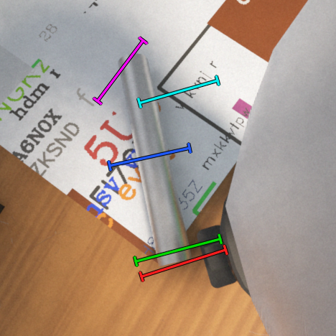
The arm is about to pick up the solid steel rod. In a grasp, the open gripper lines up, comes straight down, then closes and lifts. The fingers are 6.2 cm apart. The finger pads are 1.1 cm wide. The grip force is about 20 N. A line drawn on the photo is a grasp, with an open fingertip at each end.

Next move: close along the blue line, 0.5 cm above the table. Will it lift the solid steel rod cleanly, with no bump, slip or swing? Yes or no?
Yes
